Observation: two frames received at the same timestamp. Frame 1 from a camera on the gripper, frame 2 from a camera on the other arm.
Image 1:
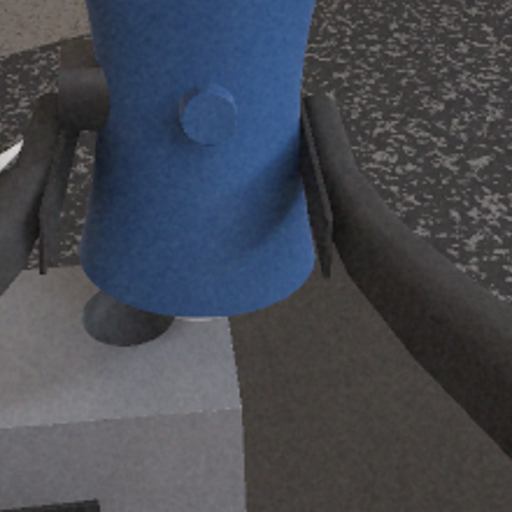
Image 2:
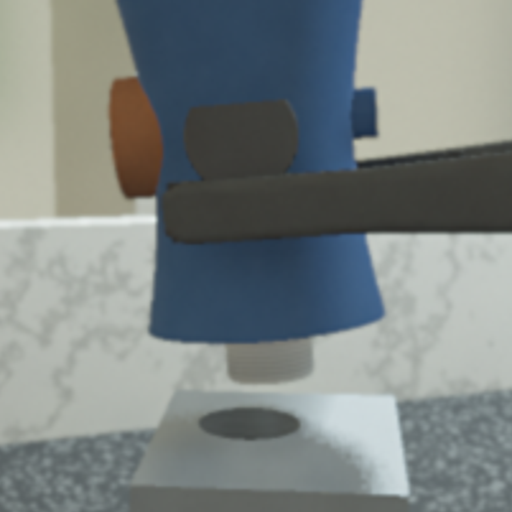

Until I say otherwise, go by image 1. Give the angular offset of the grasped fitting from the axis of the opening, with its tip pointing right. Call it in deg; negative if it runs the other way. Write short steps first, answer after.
Tip at [196, 296]
30 mm back along its center line: [199, 44]
If it were straight, that would be at [182, 57]
The difference has a component of 19.0 px right
At about 9.62 px/mm, that's 19.0 / 9.62 = 2.0 mm
Its back end leans asin(2.0 / 30) = 4° that way, so its tip points left
Final answer: -4

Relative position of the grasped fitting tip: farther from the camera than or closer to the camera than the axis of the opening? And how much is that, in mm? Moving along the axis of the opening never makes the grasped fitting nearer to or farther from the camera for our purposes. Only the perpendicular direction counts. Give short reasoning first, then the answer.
Image 1: tip at [196, 296], opening at [128, 313]
Image 2: tip at [271, 375], opening at [249, 423]
Let g be the gap along the axis, d the offset away from image 1's camera, and s the offset to the right in image 1
s ≈ 7.8 mm
In image 1 it looks 1.0 mm out along the axis: 0.77 g + 0.64 d - 0.02 s = 1.0
In image 2 it looks 2.3 mm across the axis (right is positive): -1.0 d + 0.07 s = 2.3
Solving: g = 3.0 mm, d = -1.8 mm
Final answer: 1.8 mm closer

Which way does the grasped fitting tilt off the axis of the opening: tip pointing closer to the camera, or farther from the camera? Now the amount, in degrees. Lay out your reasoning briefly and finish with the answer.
Tip at [196, 296]
30 mm back along its center line: [199, 44]
If it were straight, that would be at [182, 57]
The difference has a component of 12.6 px farther from the camera
At about 4.35 px/mm, that's 12.6 / 4.35 = 2.9 mm
Its back end leans asin(2.9 / 30) = 6° that way, so its tip points closer to the camera
Final answer: 6° closer

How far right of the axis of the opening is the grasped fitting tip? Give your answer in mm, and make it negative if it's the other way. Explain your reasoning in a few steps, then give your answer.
Tip at [196, 296], opening at [128, 313]
Gap along the axis ≈ 3.0 mm
Pushed straight in, it lands at [197, 318]
Its miss has a component of 68.1 px right
Scale that way ≈ 8.78 px/mm
Offset = 68.1 / 8.78 = 7.8 mm
Final answer: 7.8

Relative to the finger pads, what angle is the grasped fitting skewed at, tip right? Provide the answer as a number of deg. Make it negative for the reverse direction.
0
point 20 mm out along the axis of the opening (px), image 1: [115, 162]
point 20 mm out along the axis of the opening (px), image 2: [251, 233]
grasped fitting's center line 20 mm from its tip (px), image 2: [256, 193]
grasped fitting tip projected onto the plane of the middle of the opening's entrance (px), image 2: [270, 401]

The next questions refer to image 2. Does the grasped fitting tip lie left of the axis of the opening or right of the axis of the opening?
right

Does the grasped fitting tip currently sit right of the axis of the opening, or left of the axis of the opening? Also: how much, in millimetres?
2.3 mm right
